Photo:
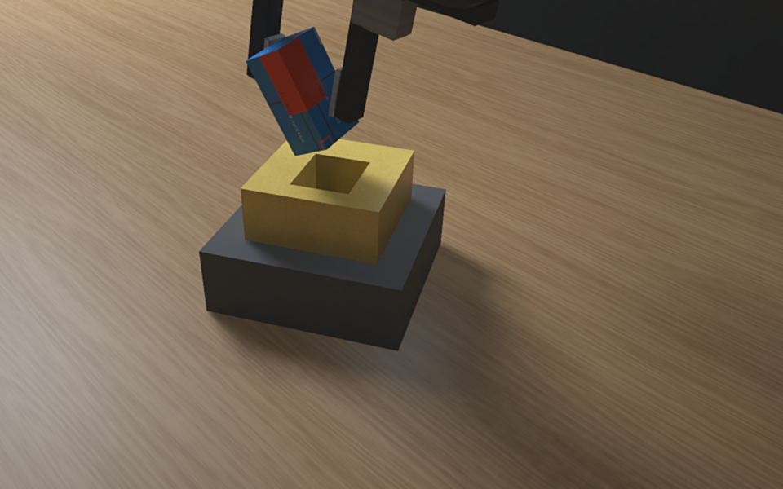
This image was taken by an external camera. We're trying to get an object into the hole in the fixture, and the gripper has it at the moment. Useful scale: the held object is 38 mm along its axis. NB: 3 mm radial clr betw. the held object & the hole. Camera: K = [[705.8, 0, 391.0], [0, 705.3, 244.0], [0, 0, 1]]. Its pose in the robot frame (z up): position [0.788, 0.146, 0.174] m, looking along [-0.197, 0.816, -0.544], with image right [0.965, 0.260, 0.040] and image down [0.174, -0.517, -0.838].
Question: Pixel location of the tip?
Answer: [327, 139]
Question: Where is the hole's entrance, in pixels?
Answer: [331, 172]
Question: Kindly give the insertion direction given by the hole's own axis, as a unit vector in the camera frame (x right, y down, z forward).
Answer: [-0.04, 0.84, 0.54]
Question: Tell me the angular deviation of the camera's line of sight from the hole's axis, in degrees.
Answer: 63°
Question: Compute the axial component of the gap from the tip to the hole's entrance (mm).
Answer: 13.3 mm
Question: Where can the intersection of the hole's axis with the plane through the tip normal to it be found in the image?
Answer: [331, 140]
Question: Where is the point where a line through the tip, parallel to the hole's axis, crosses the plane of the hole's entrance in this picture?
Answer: [327, 171]
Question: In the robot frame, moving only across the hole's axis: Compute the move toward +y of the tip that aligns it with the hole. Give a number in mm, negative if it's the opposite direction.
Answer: -0.8
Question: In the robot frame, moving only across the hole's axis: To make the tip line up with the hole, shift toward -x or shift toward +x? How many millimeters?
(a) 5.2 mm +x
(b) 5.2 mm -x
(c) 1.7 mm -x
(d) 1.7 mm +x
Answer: d
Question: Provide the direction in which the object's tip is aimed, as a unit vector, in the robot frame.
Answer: [0.45, 0.01, -0.89]
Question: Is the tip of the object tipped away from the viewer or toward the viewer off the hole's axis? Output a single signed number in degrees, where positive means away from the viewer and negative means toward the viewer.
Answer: -9
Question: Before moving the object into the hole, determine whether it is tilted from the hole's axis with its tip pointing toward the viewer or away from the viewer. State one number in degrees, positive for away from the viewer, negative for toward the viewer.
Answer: -9
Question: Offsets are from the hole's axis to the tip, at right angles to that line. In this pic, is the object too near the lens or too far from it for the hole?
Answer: Too far
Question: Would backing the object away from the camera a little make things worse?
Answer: Yes
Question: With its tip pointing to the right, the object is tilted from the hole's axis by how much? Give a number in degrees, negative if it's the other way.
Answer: 25
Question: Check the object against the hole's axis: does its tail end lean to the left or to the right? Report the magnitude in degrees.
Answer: left, 25°
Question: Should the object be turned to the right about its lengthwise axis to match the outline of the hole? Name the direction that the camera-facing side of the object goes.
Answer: yes
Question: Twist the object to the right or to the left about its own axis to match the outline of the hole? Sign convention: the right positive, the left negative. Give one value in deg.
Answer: 17
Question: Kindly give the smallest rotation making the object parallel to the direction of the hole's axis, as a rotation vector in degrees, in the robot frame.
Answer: [0, 27, 0]
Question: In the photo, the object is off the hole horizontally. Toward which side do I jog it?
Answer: The right side
